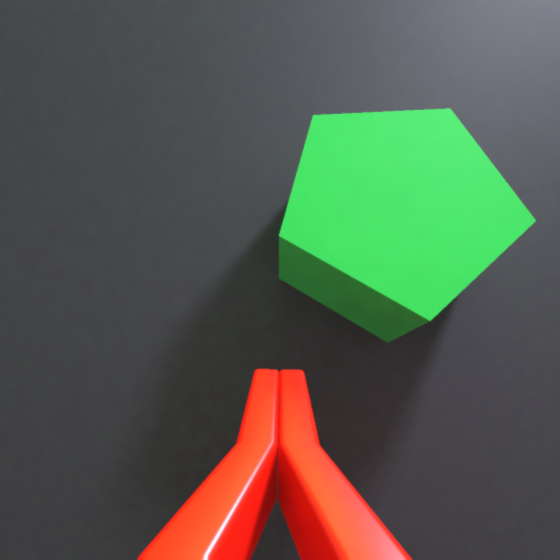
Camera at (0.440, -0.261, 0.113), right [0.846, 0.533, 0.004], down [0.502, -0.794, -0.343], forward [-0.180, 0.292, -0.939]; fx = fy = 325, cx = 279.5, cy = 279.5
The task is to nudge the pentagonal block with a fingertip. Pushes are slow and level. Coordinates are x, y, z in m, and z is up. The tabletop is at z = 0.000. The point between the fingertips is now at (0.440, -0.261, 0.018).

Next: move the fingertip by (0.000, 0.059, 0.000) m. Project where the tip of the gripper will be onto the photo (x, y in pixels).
(374, 235)

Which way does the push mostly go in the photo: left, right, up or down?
up

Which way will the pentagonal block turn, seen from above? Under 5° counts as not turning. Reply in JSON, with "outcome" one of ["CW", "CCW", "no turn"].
{"outcome": "no turn"}
